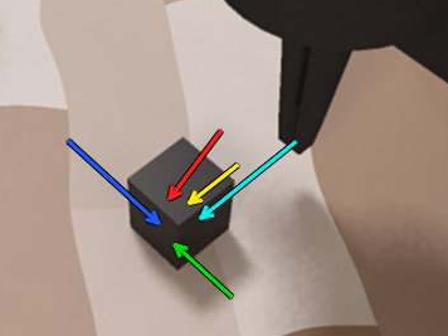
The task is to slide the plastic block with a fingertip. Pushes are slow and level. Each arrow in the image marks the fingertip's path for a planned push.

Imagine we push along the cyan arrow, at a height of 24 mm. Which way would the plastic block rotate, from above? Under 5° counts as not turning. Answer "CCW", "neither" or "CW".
CW
